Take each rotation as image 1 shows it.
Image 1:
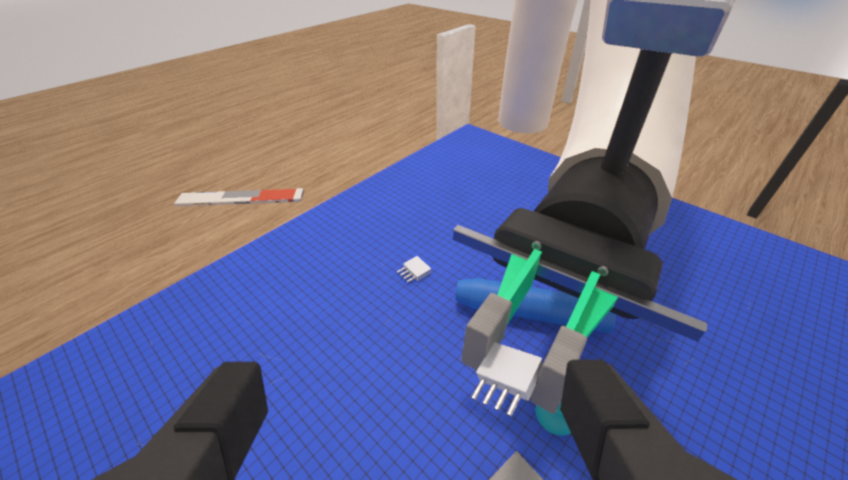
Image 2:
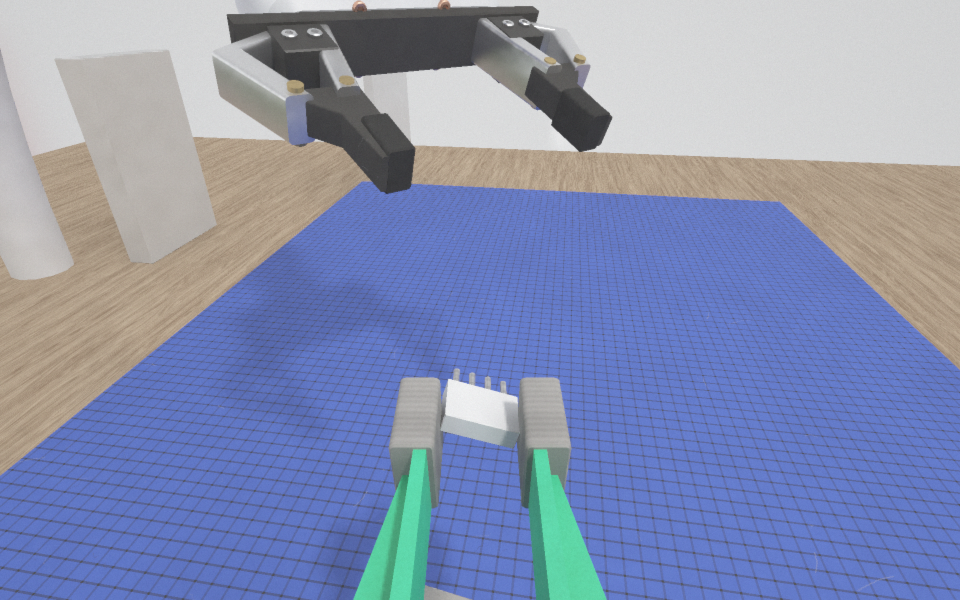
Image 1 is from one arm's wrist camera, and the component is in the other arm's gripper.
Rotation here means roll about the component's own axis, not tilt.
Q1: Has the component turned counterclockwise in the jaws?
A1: yes
